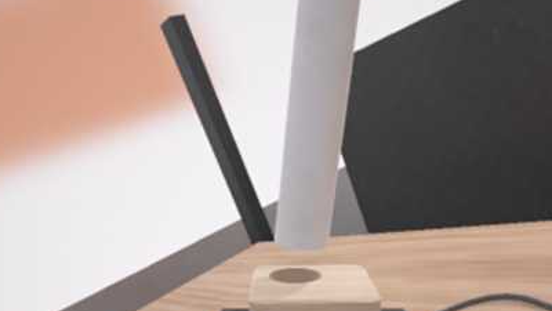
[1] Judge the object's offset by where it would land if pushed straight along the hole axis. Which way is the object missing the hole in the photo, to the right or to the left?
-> It's missing it to the right.
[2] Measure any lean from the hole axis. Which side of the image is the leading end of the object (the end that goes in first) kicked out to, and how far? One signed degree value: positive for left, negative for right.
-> 6°
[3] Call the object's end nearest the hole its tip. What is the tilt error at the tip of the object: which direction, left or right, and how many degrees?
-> Left, 6°
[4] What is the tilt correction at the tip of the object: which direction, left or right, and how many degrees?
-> Right, 6°
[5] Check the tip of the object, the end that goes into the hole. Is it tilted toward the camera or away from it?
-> Away from it
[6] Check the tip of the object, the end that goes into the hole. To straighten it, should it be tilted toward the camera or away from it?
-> Toward the camera
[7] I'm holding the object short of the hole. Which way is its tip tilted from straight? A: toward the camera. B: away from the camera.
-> B
